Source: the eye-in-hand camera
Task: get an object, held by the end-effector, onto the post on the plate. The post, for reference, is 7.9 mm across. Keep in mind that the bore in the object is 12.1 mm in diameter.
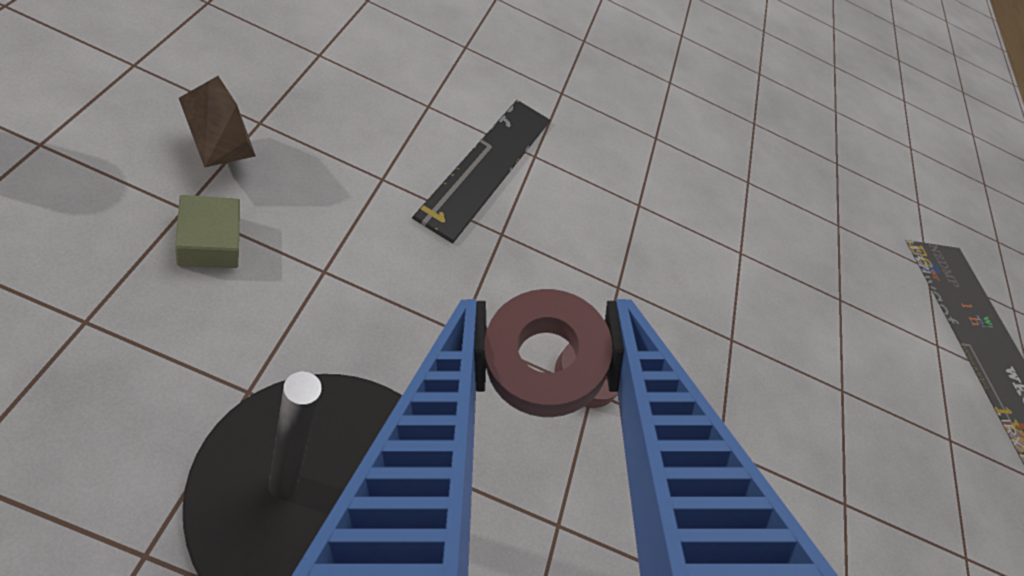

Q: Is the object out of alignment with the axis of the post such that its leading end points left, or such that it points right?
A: right

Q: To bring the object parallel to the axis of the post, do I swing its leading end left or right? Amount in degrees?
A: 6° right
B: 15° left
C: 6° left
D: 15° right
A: B

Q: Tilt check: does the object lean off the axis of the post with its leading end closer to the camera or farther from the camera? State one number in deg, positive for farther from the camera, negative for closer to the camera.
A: 12

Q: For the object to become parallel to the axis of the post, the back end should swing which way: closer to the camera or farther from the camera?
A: farther

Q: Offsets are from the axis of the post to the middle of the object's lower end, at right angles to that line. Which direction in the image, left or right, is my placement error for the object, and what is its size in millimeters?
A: Right, 44 mm

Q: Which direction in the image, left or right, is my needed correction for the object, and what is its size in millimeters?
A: Left, 44 mm

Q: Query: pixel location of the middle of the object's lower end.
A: (546, 359)

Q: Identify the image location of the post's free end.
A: (302, 387)

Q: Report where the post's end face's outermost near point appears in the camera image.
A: (294, 402)

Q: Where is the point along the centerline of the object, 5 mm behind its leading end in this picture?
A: (547, 349)

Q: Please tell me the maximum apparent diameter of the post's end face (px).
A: 37 px

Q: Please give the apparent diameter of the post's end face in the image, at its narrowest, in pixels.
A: 32 px

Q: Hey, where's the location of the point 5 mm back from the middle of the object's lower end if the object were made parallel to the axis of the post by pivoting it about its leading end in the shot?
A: (555, 347)

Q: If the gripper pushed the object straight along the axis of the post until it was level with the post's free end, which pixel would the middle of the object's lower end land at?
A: (504, 417)
